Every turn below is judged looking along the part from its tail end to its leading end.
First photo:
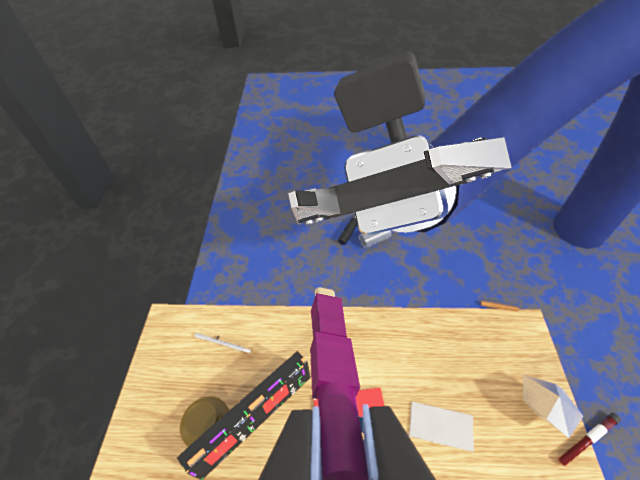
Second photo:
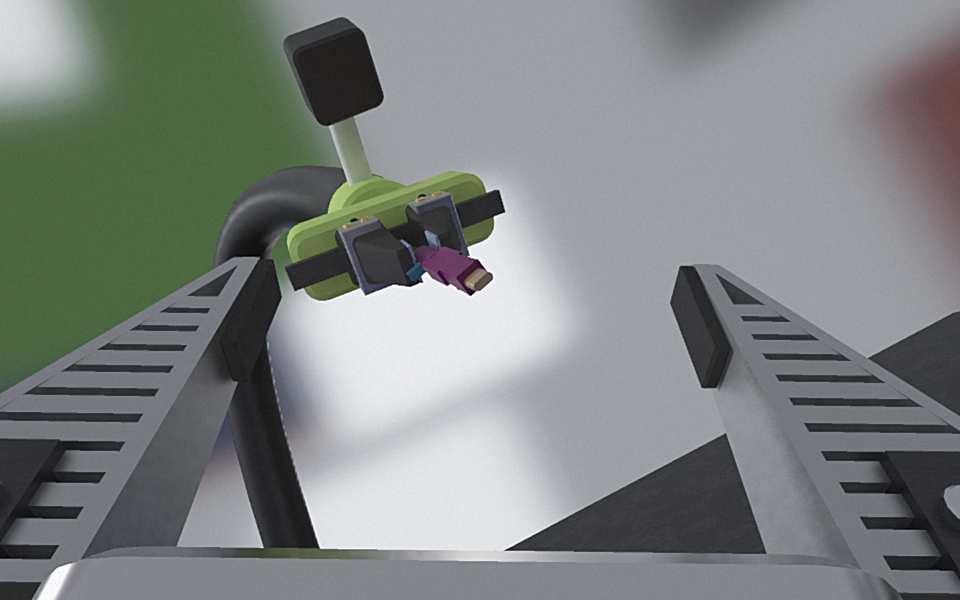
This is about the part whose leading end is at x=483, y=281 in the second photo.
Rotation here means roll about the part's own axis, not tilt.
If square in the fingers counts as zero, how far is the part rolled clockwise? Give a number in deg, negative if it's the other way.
19

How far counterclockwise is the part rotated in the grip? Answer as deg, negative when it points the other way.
-19
